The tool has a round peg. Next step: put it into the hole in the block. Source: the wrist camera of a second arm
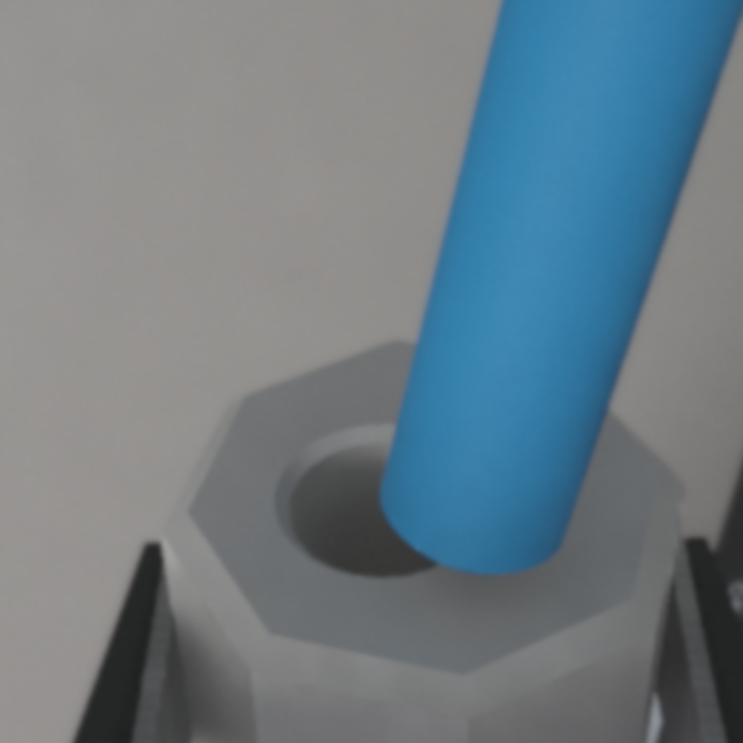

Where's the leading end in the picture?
(467, 526)
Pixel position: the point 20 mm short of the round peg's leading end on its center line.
(528, 320)
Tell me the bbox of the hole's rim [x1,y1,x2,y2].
[287, 433, 479, 568]
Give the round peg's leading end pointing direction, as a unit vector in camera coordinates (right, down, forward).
[-0.17, 0.79, 0.59]
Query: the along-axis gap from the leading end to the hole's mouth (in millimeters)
3.0
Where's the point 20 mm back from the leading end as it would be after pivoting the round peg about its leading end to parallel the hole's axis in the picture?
(473, 329)
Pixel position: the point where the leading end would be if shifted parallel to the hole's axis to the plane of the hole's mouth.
(467, 552)
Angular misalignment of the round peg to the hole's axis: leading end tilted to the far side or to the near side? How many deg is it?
5° to the near side
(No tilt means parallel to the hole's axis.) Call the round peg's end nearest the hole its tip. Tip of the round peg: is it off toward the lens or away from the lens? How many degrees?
Toward the lens, 5°
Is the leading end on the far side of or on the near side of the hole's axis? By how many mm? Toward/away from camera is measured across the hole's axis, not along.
6.1 mm to the near side
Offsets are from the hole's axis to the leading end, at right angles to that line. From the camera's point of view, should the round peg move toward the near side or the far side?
Toward the far side.
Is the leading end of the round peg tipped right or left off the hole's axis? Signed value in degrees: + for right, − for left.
-11
